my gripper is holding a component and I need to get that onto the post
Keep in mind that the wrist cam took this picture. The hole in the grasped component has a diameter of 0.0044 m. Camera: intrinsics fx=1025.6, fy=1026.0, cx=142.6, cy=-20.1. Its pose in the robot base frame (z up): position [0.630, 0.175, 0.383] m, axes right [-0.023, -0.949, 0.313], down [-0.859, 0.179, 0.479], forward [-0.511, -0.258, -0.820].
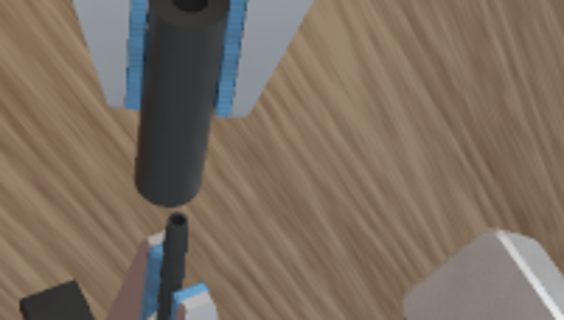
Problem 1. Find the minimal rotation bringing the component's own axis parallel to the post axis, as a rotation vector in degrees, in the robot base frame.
[0, 2, 0]
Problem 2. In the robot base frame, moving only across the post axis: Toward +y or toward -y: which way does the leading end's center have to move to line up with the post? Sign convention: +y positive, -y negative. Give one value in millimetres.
-2.0
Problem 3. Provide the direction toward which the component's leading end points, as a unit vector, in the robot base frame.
[-0.98, 0.02, -0.21]
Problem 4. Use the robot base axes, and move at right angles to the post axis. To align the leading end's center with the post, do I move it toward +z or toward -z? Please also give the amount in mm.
+z, 0.7 mm
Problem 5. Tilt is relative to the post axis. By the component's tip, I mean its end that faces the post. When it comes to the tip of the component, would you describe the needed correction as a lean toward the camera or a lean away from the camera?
Toward
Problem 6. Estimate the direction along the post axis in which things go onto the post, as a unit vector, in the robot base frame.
[-0.99, 0.02, -0.17]
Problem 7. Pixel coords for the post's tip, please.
x=178, y=220
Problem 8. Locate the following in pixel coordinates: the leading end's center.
x=167, y=180
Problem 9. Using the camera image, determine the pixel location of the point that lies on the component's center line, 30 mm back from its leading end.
x=186, y=31
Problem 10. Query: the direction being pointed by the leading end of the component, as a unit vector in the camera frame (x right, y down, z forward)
[-0.06, 0.74, 0.66]
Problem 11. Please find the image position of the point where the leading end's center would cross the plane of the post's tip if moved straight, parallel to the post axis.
x=163, y=220
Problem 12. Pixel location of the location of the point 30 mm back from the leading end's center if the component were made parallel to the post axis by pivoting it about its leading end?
x=182, y=24
